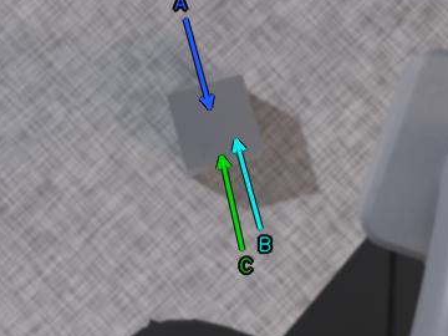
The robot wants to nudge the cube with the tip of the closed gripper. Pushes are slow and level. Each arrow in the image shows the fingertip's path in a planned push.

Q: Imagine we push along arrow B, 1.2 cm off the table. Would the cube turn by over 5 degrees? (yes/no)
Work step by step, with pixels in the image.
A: The push goes from [260, 227] to [236, 140].
In the image, it goes mostly up.
The center of mass is at [214, 127].
The push's line passes right of the center of mass.
Pushing up, right of the center of mass, turns it counterclockwise.
Answer: yes
